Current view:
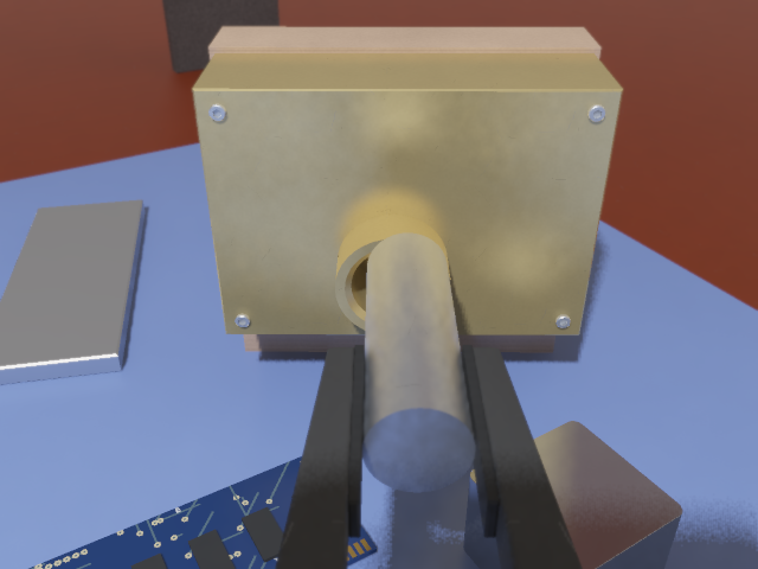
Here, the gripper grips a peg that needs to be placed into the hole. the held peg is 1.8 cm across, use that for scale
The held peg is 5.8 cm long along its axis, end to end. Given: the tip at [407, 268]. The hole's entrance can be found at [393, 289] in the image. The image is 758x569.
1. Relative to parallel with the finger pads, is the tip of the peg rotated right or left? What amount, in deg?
0.0°
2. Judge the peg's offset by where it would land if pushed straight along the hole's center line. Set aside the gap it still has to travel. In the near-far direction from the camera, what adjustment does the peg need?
Move it farther from the camera.
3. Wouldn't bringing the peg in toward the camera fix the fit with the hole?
No
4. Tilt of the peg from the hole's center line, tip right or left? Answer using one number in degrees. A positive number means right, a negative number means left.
-0.3
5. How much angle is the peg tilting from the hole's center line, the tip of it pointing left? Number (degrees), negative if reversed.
0.3
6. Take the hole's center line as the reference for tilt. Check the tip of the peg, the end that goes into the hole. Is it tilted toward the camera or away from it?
Away from it
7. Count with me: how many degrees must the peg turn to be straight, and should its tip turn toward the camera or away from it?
1.9 degrees, toward the camera.
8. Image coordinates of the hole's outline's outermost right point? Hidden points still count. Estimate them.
[435, 288]
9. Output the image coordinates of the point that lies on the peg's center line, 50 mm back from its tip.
[416, 417]
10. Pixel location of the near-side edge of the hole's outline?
[391, 253]
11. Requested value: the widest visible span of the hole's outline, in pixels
84 px
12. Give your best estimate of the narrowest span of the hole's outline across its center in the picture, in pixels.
70 px
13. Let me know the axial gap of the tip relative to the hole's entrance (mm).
15.5 mm
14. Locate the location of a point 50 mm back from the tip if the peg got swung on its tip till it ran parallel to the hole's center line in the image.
[414, 424]
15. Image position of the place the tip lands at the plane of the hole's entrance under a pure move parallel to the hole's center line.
[405, 234]
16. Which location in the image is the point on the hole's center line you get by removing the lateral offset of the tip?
[393, 325]
